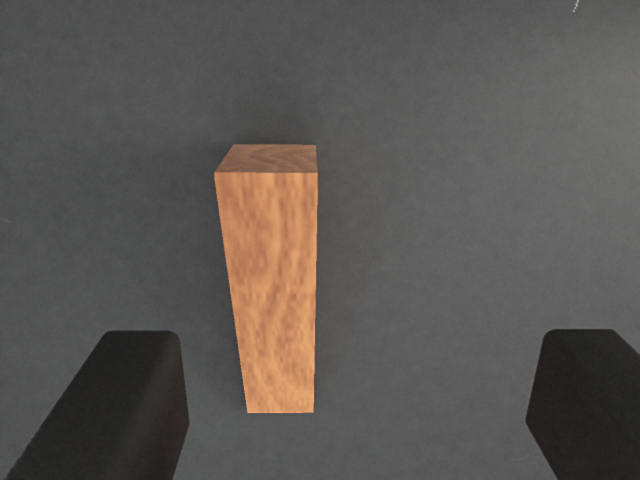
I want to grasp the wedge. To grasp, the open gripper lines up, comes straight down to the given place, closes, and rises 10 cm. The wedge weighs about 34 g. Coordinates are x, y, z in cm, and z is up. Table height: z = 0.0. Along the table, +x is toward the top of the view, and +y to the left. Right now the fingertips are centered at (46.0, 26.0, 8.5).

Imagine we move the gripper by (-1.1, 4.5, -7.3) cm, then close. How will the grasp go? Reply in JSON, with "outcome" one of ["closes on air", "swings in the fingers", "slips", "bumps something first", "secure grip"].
{"outcome": "bumps something first"}

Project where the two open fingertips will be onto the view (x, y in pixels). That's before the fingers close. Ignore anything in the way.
(101, 266) and (298, 266)
